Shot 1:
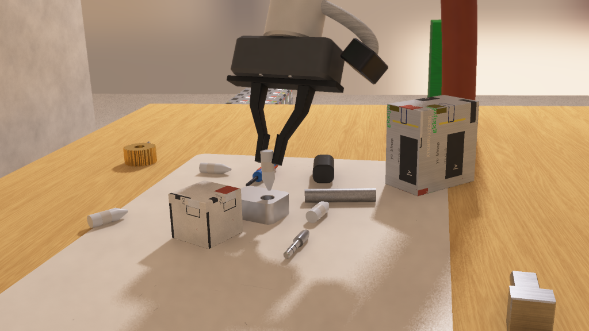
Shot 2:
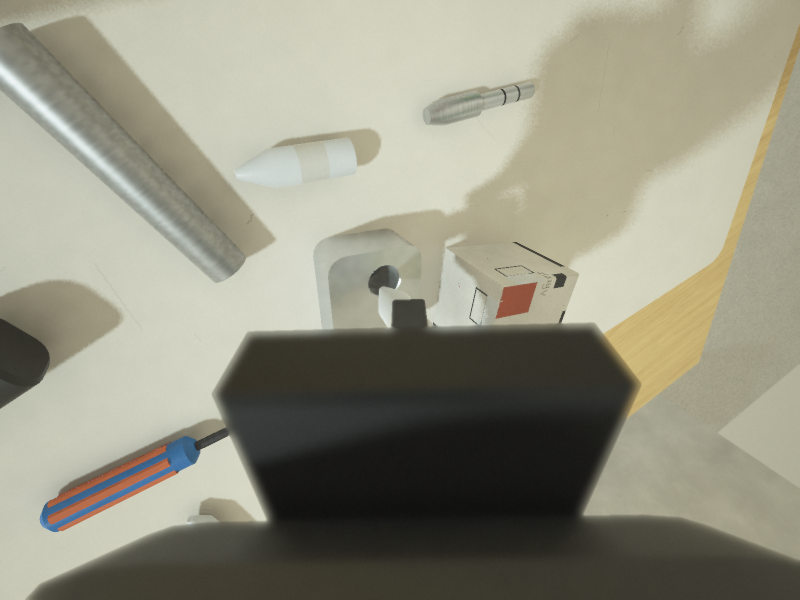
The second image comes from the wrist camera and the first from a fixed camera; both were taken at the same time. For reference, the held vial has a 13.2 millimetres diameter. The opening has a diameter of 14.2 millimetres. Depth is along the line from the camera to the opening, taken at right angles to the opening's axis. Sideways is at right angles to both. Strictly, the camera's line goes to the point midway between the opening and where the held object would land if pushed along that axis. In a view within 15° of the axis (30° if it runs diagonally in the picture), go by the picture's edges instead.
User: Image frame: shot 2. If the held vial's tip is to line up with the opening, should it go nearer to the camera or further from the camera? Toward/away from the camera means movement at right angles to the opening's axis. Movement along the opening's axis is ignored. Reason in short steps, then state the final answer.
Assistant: Shot 2: tip at [382, 289], opening at [384, 281]
Shot 1: tip at [269, 190], opening at [267, 197]
Let g be the gap along the axis, d the offset away from shot 2's camera, and s the offset to the right in shot 2
s ≈ -2.9 mm
In shot 2 it looks 1.9 mm out along the axis: 0.59 g + 0.8 d + 0.01 s = 1.9
In shot 1 it looks 7.3 mm out along the axis: 0.94 g - 0.02 d - 0.33 s = 7.3
Solving: g = 6.7 mm, d = -2.5 mm
Answer: further
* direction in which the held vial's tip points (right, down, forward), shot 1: [0.05, 0.97, 0.23]
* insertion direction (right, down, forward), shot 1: [0.02, 0.96, 0.29]
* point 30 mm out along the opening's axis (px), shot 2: [419, 317]
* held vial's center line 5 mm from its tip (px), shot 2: [387, 296]
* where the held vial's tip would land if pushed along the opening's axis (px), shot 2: [376, 282]
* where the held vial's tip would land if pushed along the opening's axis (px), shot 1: [269, 196]

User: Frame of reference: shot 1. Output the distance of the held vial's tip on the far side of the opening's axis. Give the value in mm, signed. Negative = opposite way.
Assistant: 3.0

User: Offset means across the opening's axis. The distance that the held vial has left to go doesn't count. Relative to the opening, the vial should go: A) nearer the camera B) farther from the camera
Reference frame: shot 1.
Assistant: A

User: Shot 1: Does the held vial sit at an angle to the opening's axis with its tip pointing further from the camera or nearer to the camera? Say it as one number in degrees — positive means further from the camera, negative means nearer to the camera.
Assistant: -4

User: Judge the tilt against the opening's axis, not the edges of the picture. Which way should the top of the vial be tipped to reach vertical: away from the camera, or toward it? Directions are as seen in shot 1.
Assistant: toward
